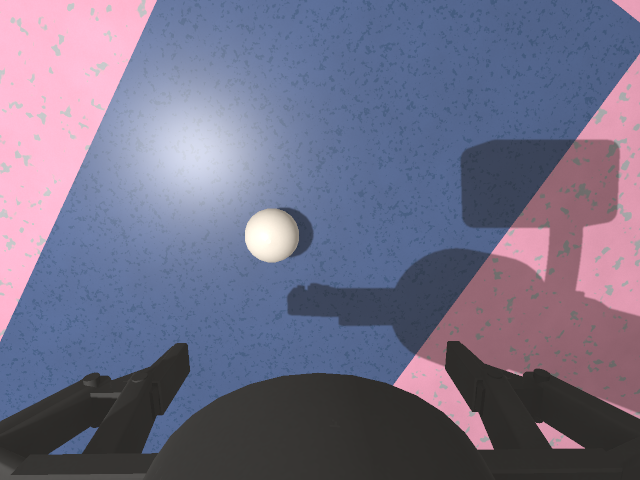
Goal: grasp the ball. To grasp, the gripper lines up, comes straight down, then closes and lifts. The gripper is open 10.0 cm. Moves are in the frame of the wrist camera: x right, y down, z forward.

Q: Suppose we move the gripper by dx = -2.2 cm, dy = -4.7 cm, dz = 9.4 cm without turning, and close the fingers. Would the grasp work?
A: Yes

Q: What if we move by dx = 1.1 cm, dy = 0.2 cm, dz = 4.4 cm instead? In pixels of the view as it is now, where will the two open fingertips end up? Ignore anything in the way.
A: (244, 332) and (436, 330)

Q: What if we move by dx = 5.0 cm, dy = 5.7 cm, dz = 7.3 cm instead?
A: (319, 410) and (483, 408)

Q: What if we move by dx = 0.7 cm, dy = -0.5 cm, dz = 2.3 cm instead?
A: (224, 329) and (441, 327)

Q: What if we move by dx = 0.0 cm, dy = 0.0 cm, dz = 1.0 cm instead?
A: (198, 349) and (436, 347)

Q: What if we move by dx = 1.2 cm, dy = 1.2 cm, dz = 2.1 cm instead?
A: (232, 368) and (453, 366)

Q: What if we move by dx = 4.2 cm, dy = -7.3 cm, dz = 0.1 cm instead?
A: (298, 171) and (550, 169)

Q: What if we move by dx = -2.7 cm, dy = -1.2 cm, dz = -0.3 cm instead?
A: (114, 328) and (378, 326)

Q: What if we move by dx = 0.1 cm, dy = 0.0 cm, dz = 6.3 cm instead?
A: (234, 319) and (407, 317)
